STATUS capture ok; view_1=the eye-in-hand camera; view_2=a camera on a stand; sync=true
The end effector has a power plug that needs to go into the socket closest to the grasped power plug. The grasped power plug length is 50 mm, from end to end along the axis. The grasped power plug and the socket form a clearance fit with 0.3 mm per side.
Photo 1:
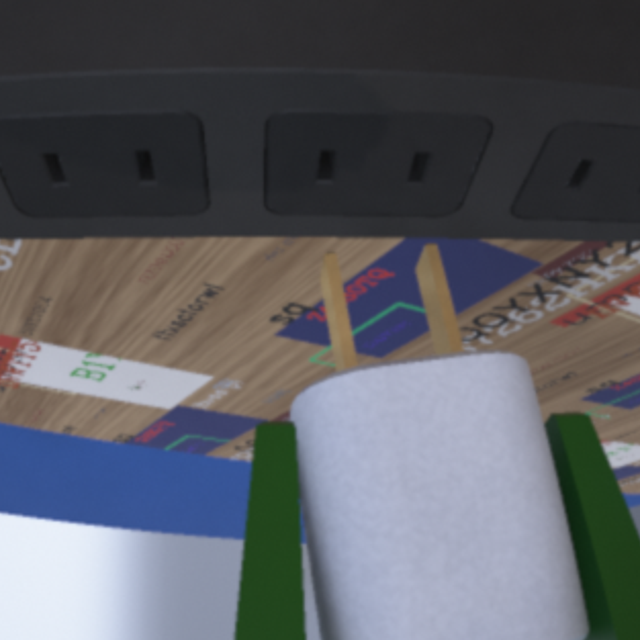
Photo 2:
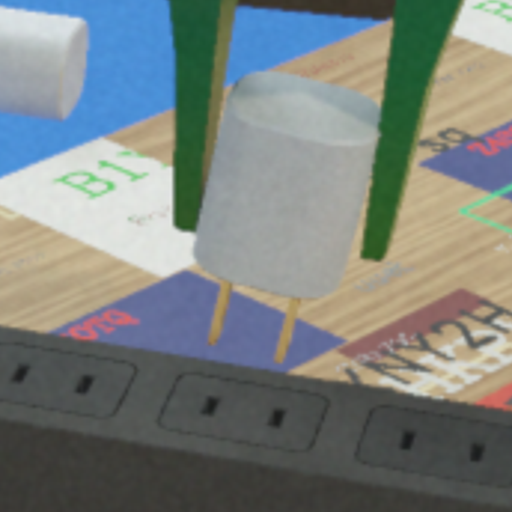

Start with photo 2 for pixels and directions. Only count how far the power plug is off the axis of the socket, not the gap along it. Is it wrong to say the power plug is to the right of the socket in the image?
Yes

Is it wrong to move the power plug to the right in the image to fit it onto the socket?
No

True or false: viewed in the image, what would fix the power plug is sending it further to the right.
True

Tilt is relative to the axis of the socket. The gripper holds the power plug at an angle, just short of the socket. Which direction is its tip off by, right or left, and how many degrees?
Left, 6 degrees

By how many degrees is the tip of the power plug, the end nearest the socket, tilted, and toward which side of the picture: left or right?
6° to the left
